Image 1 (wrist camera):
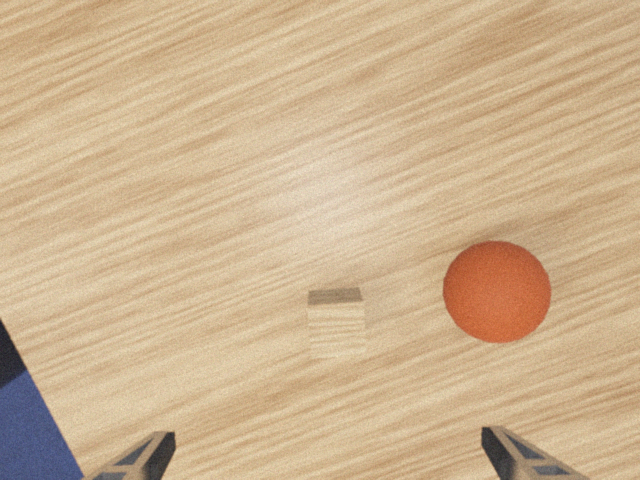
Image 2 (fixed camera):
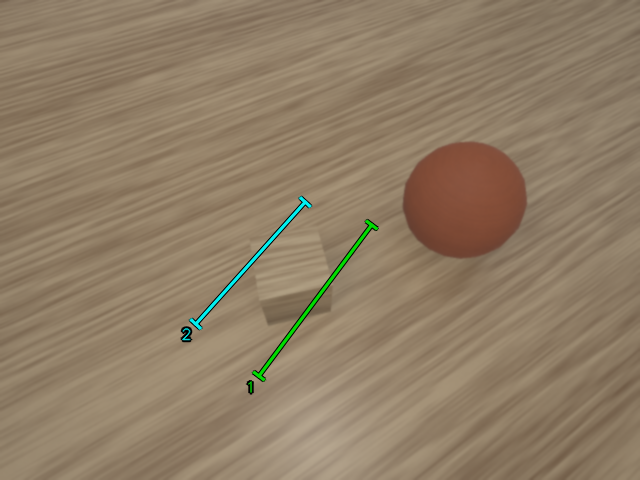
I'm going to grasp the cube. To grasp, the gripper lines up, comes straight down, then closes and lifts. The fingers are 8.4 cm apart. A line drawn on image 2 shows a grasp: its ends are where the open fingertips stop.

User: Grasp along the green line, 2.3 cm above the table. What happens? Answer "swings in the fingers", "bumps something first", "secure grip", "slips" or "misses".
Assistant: slips
